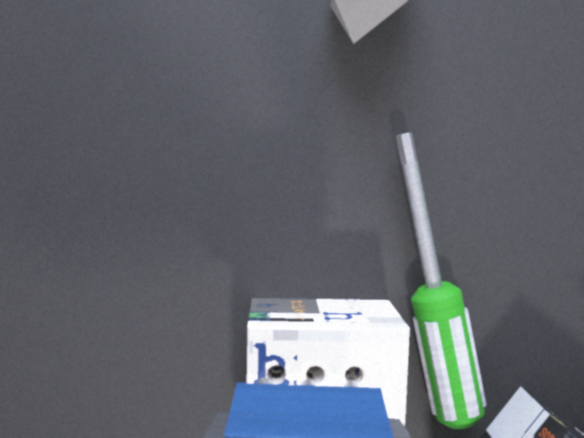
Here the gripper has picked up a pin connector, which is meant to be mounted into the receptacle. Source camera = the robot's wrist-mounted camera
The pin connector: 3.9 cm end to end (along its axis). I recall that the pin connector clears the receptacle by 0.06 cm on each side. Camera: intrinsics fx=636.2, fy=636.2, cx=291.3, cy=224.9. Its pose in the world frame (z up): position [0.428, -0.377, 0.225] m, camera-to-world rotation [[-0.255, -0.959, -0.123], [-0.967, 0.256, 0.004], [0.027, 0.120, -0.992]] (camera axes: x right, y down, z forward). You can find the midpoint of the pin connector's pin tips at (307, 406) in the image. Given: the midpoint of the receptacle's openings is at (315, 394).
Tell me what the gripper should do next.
Tilt the pin connector's rear end 3.6° to the right and 4.0° toward the viewer, pivoting on its leading end. Shift the pin connector 2.7 mm to the right and 3.9 mm away from the viewer. Then push it straight in.
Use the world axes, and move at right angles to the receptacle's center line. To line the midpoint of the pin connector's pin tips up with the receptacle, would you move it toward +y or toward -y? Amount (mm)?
-y, 2.2 mm
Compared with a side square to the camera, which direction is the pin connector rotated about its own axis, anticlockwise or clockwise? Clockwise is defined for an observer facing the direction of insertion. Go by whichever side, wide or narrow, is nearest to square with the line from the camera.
clockwise
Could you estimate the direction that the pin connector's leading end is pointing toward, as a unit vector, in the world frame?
[0.06, -0.07, -1.00]
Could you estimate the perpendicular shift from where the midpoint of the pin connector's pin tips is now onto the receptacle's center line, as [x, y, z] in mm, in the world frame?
[-4.2, -2.2, 0.0]
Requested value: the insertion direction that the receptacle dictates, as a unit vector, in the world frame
[0.00, 0.00, -1.00]
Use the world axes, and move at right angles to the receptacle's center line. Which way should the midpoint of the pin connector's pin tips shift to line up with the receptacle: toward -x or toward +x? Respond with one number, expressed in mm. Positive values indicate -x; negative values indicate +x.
4.2
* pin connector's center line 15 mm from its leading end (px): (307, 434)
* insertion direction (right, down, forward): [-0.03, -0.12, 0.99]
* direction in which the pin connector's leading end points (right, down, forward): [0.02, -0.20, 0.98]
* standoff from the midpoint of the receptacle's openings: 17.2 mm
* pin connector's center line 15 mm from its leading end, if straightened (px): (310, 430)
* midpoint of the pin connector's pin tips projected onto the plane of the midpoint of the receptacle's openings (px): (304, 384)
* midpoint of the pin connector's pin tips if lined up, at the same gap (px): (318, 418)
